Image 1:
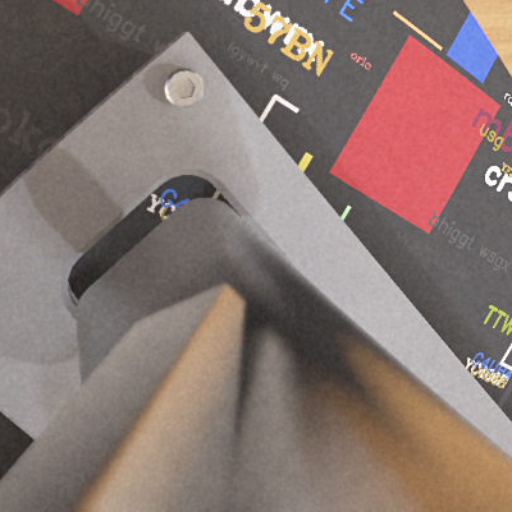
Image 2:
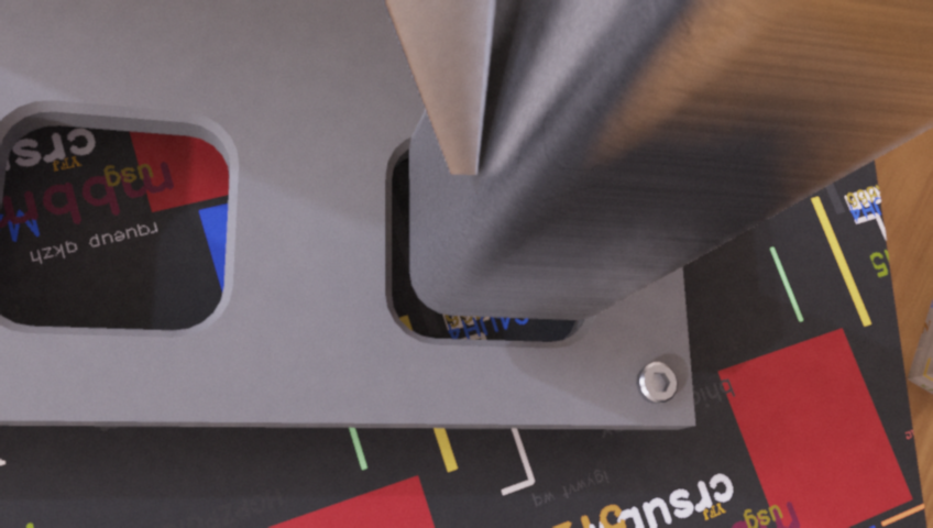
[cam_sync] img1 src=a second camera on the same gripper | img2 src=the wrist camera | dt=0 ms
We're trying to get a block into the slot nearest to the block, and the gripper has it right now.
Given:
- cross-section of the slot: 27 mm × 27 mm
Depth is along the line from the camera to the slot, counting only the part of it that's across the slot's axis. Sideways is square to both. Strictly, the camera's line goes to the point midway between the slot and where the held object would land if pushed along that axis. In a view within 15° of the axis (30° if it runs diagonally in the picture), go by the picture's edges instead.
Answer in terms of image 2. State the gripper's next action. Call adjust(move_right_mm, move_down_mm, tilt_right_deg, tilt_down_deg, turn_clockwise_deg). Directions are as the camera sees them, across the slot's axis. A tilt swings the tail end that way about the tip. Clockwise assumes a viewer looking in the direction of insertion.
adjust(0.4, 0.0, 0, 0, 0)
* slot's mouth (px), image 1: [183, 289]
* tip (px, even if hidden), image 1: [197, 314]
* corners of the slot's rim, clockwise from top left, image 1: [51, 286], [192, 159], [307, 287], [178, 403]
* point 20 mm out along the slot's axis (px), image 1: [212, 345]
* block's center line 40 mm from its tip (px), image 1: [297, 492]
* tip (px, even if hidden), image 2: [510, 217]
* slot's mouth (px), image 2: [493, 238]
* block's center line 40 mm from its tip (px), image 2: [650, 71]
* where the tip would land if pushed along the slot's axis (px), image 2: [490, 238]
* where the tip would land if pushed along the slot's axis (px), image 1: [185, 290]

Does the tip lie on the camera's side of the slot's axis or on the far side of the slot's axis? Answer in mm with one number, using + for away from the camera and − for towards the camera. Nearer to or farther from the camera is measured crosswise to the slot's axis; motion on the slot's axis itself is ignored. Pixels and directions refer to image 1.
0
